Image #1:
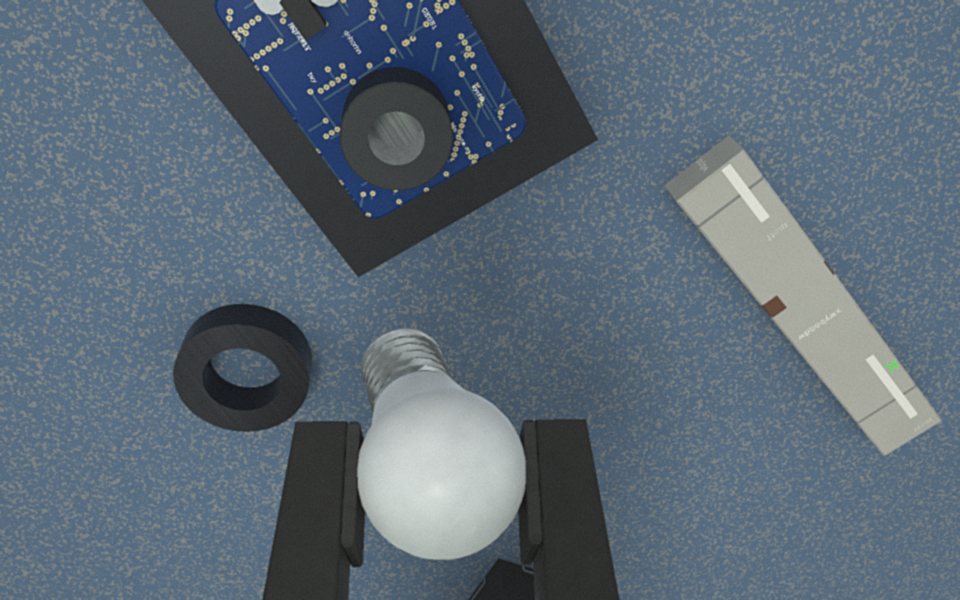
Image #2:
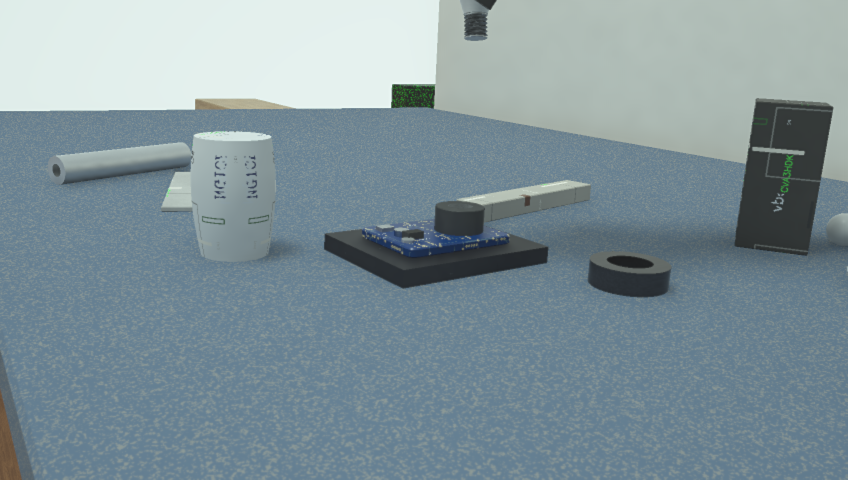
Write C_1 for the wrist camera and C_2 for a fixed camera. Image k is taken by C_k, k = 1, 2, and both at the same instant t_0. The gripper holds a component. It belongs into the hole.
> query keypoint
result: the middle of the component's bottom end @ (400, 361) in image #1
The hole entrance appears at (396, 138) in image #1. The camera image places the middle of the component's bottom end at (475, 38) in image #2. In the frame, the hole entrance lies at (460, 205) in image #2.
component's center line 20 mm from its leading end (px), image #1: (432, 446)
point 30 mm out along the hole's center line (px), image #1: (397, 190)
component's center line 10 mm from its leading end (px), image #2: (475, 18)
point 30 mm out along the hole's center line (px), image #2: (463, 148)
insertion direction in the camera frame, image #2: [-0.04, 0.97, 0.25]
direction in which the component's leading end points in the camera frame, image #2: [0.01, 1.00, 0.07]
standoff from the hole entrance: 85.0 mm
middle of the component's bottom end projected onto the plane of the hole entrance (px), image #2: (465, 206)
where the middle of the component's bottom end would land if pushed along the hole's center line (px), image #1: (397, 151)
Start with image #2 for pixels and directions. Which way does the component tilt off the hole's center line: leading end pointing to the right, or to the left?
right
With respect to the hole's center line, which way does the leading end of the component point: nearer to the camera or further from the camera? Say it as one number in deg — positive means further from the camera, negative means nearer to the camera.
-10.3
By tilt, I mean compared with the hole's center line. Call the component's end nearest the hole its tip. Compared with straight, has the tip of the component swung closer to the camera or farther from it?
closer
